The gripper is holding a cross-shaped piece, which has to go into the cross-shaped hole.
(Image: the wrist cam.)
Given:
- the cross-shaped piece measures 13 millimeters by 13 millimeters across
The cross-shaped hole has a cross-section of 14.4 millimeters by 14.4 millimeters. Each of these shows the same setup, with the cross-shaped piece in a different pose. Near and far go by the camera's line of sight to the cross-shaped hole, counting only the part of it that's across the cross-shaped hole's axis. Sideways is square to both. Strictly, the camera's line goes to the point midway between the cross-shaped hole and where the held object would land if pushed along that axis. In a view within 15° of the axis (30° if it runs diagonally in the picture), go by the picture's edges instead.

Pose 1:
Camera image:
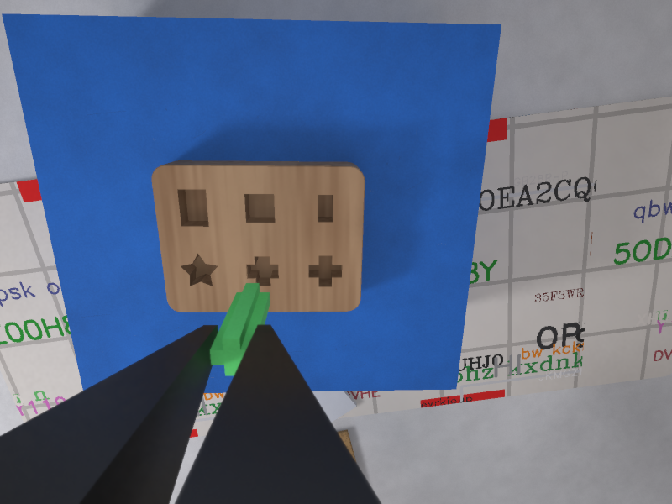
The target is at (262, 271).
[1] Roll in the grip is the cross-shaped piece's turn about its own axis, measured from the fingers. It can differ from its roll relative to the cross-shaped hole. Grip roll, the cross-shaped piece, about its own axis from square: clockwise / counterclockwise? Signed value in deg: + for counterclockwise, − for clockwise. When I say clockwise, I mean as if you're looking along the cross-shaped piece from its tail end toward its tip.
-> 0

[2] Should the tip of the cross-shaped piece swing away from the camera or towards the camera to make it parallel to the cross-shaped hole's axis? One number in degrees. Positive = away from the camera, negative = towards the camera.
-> 0

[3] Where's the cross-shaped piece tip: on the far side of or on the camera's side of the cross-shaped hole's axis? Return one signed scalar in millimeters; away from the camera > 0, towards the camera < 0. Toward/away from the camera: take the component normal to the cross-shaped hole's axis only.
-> 0.0

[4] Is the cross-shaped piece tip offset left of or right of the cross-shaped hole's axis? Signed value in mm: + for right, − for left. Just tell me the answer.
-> 0.0
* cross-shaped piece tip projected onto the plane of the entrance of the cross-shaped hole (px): (262, 271)

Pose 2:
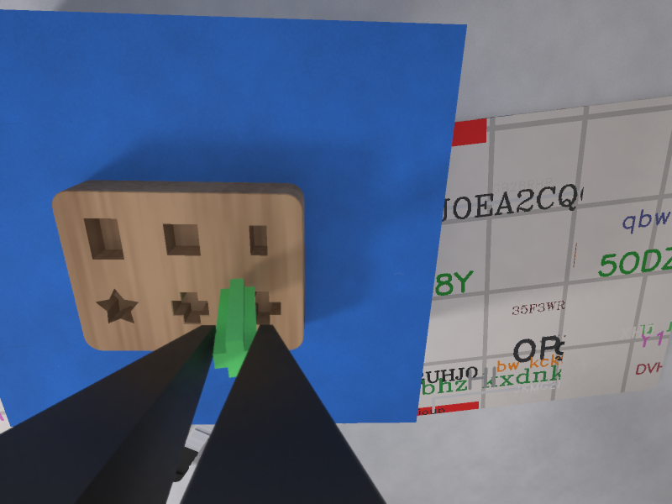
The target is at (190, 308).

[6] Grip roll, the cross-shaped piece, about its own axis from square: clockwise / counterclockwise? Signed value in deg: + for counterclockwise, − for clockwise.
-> 0

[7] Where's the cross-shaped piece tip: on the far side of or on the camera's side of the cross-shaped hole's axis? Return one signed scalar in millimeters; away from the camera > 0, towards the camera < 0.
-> -17.5

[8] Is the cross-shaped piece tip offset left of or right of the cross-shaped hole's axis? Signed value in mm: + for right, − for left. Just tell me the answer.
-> 14.4
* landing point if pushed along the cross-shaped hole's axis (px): (239, 288)

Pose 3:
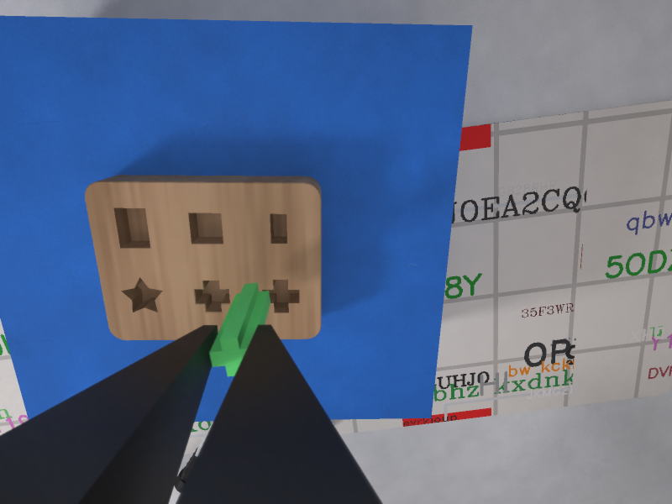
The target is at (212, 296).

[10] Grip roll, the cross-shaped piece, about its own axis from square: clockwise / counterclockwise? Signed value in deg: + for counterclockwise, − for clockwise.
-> 6

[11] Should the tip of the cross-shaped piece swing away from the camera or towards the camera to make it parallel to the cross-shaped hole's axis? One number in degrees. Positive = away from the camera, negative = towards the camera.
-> 0

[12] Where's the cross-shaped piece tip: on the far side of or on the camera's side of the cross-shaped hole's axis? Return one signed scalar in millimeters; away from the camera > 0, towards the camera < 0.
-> -12.5

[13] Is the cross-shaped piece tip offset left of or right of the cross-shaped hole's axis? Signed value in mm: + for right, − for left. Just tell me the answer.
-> 15.3
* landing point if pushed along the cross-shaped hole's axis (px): (257, 287)

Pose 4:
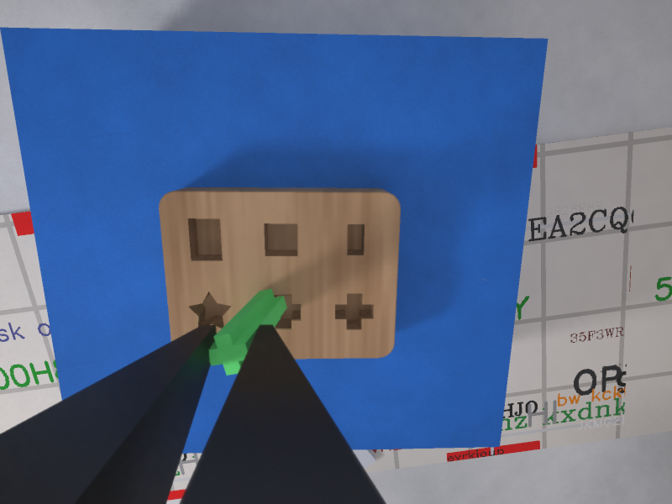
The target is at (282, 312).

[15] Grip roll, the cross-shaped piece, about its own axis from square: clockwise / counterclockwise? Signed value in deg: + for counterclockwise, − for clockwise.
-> 15

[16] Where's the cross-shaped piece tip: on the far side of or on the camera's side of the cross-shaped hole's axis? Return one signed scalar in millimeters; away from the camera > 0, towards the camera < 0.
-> -2.4

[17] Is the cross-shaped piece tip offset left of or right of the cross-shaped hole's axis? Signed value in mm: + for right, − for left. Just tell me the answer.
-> -5.7
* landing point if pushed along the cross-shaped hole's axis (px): (270, 303)

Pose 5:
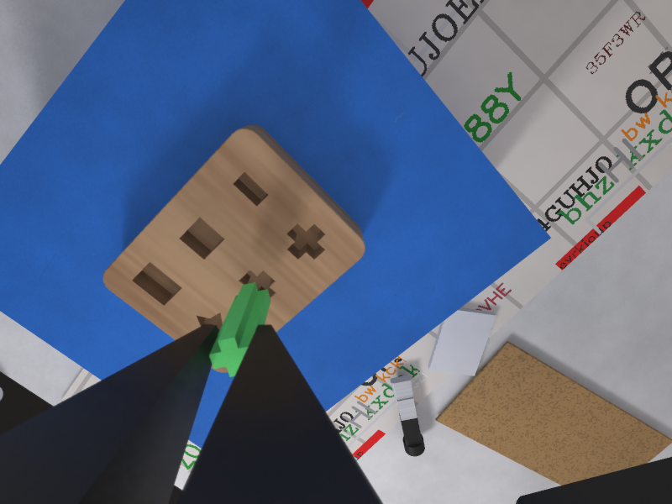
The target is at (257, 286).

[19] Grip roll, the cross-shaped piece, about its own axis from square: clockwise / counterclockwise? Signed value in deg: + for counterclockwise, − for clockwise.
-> 12

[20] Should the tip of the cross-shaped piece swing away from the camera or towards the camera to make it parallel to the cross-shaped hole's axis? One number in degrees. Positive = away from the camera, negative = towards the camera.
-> -3

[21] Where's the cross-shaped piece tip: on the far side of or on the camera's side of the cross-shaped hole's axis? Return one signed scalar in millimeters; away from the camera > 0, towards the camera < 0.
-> -0.2
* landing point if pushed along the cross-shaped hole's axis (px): (257, 286)
